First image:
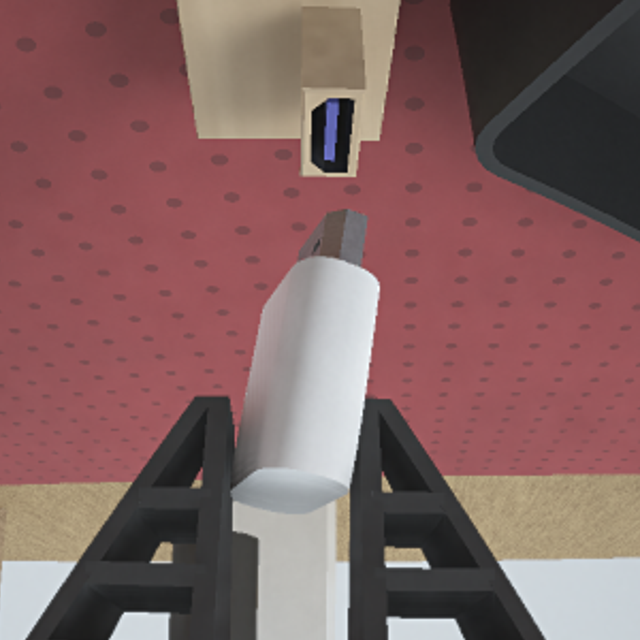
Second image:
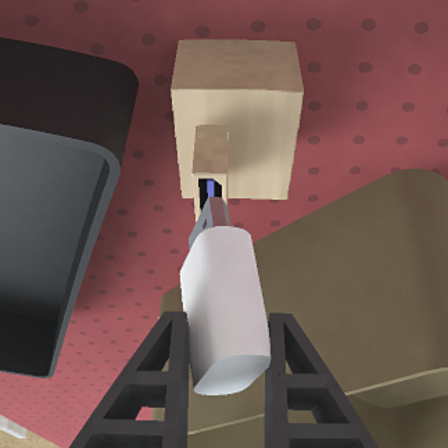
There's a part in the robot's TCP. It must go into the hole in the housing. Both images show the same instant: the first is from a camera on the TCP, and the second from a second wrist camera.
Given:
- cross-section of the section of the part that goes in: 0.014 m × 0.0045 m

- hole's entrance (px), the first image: [330, 137]
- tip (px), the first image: [329, 236]
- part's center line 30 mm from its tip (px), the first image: [290, 458]
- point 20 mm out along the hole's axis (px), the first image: [333, 267]
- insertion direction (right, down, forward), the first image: [0.02, -0.97, 0.23]
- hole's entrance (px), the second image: [210, 200]
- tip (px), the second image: [208, 218]
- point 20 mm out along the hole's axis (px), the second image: [207, 273]
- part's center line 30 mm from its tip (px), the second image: [228, 354]
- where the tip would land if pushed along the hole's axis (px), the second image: [210, 179]
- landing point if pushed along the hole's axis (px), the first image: [328, 170]
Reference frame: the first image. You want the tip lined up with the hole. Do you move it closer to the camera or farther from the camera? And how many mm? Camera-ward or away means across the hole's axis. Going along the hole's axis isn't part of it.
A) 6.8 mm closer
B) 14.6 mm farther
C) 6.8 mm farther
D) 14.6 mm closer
A
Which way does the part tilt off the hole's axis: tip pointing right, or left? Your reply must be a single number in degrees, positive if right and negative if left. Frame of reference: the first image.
8
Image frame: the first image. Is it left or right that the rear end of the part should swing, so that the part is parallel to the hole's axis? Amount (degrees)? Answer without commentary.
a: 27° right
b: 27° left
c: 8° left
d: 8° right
d
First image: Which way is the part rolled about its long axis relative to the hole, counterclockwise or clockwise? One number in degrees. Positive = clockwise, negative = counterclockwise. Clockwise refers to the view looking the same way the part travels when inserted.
19
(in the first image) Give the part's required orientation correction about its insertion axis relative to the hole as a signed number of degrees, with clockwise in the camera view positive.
-19°
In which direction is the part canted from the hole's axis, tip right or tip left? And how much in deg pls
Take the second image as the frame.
left, 8°
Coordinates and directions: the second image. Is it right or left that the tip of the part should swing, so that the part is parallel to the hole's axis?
right
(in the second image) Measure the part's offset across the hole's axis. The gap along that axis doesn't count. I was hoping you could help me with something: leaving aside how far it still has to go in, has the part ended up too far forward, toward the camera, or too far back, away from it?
forward
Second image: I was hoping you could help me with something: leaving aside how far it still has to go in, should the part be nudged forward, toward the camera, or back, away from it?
back
